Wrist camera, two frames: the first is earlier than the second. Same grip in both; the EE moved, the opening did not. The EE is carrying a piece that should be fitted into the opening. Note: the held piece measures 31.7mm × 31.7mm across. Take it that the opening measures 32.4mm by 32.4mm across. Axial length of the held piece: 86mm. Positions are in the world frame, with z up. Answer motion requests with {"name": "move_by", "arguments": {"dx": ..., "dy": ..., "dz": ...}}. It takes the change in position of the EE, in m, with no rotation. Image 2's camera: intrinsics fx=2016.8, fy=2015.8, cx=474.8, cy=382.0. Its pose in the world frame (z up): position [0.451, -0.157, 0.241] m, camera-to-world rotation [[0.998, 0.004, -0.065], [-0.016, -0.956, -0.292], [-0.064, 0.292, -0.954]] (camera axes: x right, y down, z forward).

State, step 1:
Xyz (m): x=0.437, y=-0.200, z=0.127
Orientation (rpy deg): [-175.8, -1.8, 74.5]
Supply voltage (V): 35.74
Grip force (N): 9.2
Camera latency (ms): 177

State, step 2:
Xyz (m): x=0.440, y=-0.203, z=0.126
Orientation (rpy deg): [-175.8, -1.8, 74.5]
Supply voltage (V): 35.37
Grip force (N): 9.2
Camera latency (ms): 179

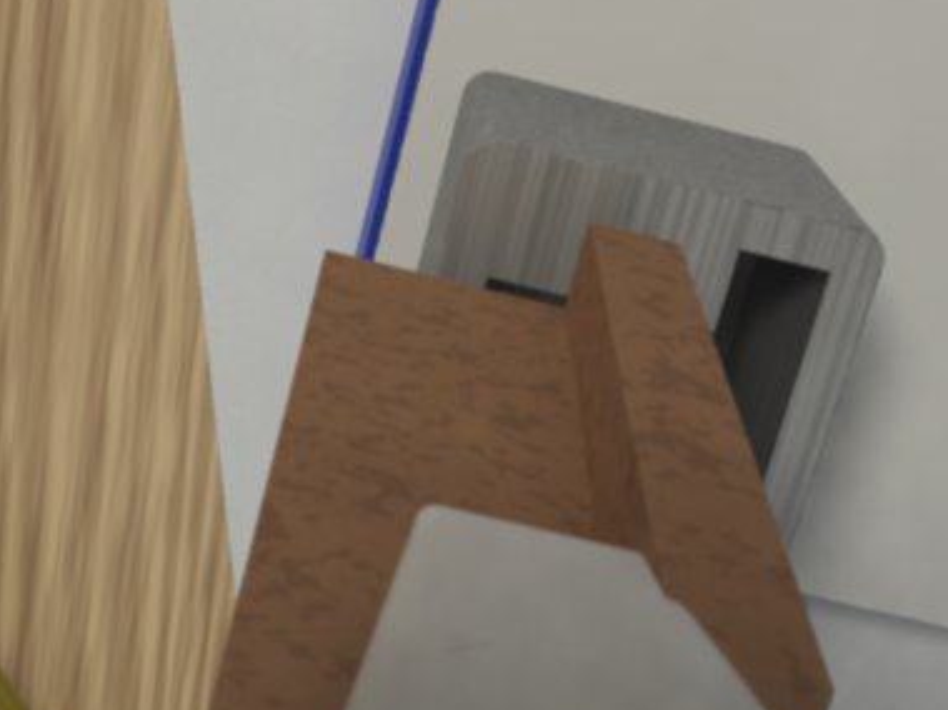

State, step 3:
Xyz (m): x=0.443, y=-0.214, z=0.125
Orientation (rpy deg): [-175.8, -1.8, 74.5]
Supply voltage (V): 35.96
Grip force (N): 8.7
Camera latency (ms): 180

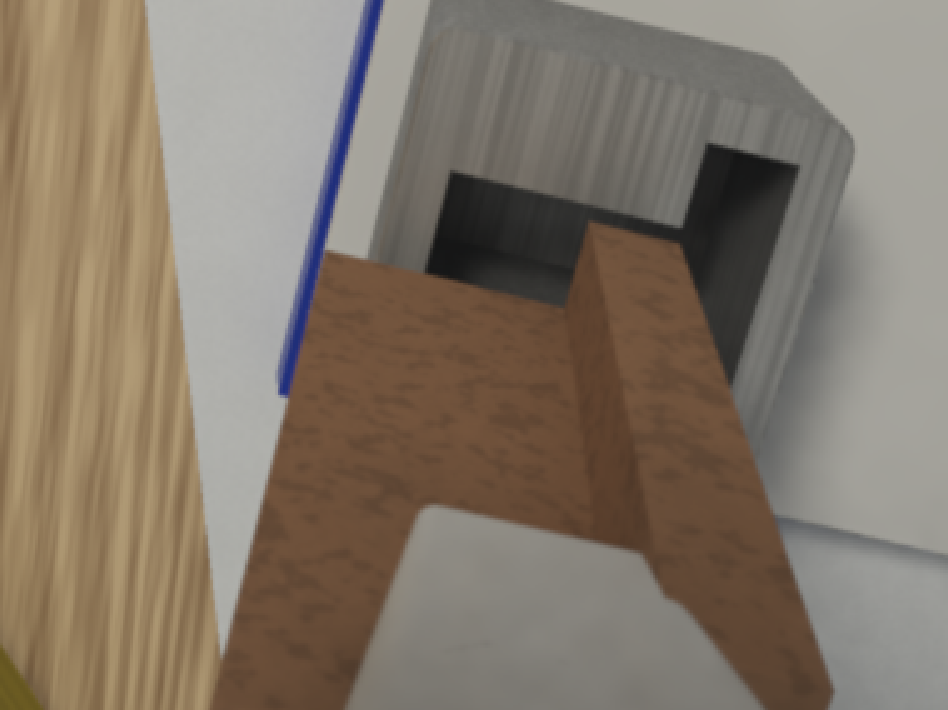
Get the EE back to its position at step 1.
{"name": "move_by", "arguments": {"dx": -0.006, "dy": 0.014, "dz": 0.002}}
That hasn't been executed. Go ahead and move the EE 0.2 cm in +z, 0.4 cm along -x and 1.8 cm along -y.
{"name": "move_by", "arguments": {"dx": -0.004, "dy": -0.018, "dz": 0.002}}
